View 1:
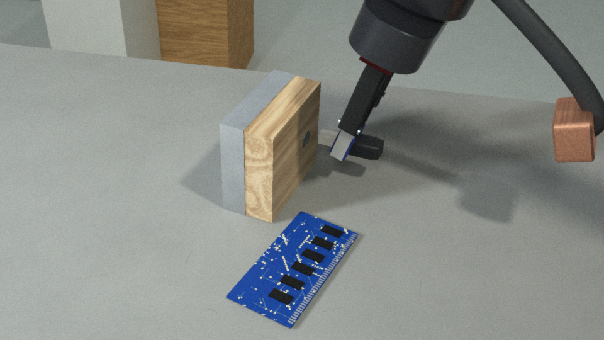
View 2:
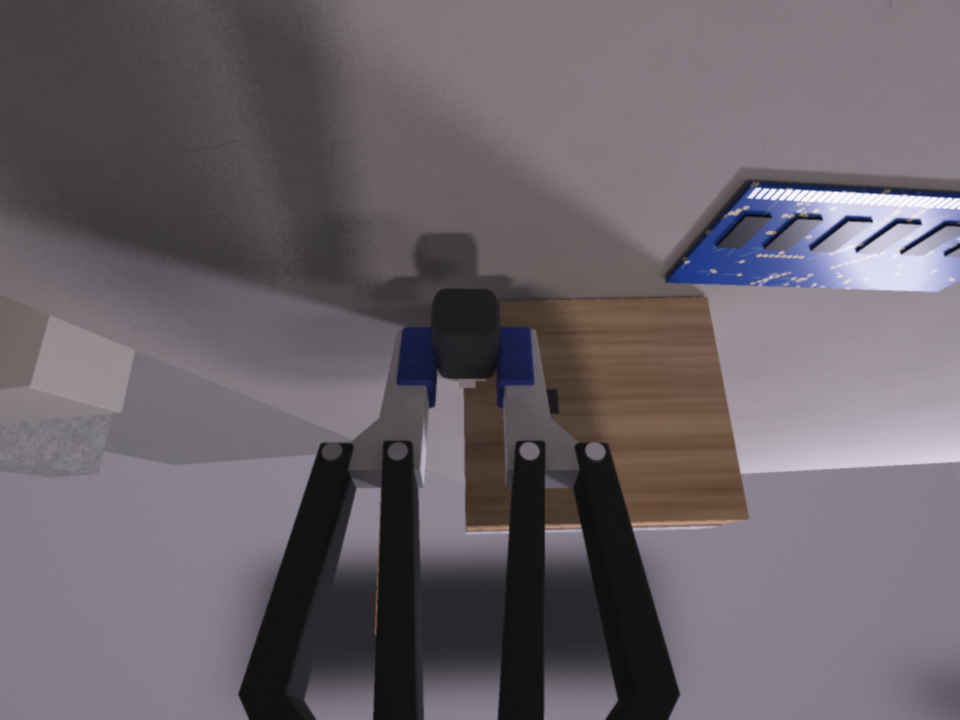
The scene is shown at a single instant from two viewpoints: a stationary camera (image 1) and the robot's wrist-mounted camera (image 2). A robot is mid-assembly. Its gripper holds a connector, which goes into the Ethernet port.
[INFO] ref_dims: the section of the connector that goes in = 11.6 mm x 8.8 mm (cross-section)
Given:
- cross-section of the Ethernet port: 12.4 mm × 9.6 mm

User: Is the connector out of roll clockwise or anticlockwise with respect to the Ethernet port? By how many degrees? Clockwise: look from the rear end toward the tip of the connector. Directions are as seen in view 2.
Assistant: clockwise, 1.3°

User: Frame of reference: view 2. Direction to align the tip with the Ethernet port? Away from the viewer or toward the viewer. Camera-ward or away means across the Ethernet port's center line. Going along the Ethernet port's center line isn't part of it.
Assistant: toward

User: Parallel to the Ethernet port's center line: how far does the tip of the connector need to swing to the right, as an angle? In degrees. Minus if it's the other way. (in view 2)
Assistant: 1.1

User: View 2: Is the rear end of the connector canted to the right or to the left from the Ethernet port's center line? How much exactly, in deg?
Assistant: right, 1.1°

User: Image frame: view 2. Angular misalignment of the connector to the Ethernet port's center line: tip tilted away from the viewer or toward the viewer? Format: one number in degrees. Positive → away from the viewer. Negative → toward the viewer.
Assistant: 2.8

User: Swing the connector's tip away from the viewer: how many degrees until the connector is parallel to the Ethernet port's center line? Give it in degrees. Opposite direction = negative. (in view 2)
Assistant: -2.8
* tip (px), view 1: (320, 136)
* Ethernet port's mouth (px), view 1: (306, 139)
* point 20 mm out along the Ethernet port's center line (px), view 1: (331, 146)
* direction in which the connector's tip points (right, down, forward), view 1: [-0.92, -0.23, 0.33]
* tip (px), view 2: (467, 371)
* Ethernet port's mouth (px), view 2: (537, 401)
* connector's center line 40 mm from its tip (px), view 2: (465, 326)
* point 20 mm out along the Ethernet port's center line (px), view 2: (544, 382)
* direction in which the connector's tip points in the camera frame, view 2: [-0.01, 0.30, 0.95]
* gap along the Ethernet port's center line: 3.1 mm
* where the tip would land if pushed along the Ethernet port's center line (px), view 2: (467, 374)
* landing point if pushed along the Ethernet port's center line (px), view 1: (317, 135)

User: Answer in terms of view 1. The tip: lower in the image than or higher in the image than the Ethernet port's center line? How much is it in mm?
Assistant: higher, 5.0 mm

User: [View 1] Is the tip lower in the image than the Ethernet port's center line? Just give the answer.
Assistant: no

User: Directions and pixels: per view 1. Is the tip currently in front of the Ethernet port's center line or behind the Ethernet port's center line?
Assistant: behind

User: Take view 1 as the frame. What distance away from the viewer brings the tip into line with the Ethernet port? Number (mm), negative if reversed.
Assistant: -23.5
